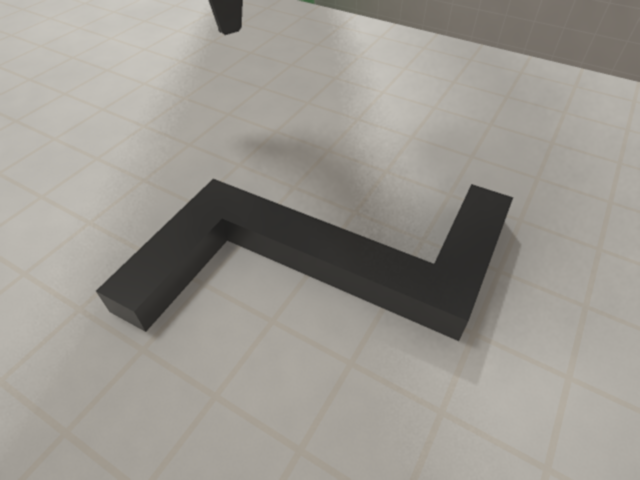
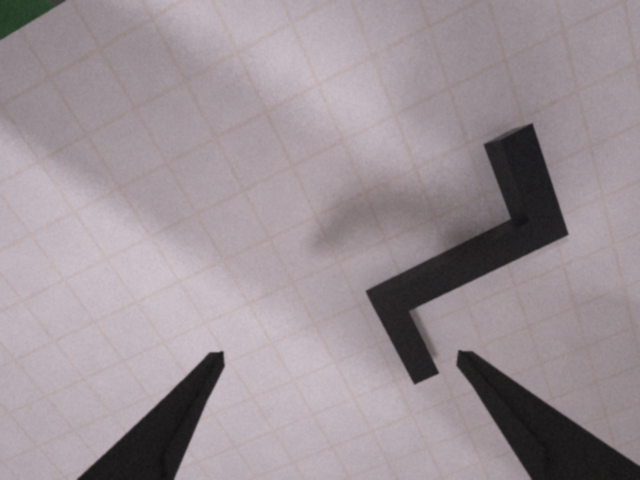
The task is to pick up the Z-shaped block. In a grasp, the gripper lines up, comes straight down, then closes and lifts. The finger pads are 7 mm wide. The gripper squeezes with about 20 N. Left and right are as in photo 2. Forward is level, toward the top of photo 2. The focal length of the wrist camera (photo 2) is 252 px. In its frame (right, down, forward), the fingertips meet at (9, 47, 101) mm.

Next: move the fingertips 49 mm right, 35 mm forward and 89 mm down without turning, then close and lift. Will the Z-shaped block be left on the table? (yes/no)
yes

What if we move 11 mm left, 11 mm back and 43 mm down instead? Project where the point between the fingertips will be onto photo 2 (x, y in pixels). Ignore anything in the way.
(314, 325)

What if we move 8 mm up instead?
(343, 371)

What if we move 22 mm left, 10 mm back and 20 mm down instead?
(292, 349)

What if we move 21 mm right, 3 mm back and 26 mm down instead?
(376, 328)

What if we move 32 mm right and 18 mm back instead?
(416, 394)

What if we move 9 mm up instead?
(343, 374)

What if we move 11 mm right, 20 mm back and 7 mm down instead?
(363, 385)

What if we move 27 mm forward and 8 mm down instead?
(340, 286)
